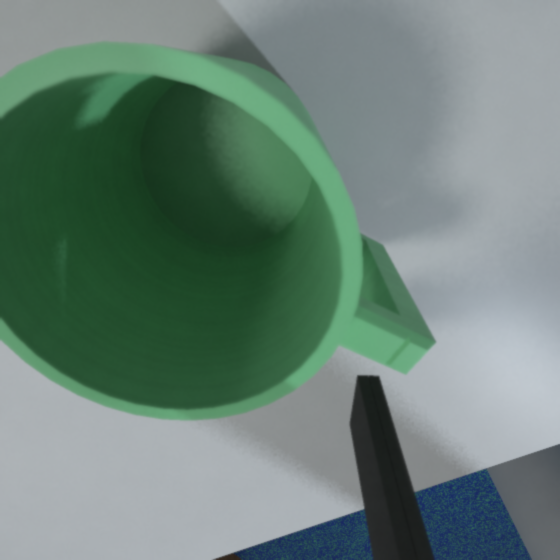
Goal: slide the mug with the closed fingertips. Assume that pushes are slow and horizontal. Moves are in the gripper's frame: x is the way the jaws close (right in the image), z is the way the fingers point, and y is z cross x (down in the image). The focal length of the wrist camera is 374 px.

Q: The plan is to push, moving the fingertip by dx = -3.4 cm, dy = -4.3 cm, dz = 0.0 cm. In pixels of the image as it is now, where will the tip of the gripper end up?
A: [262, 286]

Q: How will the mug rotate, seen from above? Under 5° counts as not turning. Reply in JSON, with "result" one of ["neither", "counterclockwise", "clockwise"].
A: {"result": "neither"}
